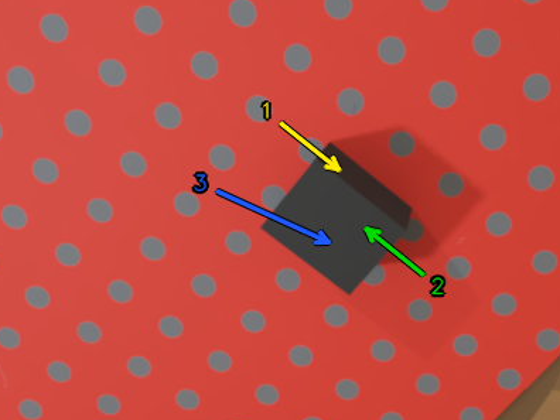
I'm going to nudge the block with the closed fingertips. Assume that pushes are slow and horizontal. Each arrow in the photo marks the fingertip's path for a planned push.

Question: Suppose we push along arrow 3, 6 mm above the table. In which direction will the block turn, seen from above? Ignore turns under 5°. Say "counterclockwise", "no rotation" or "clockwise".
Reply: counterclockwise
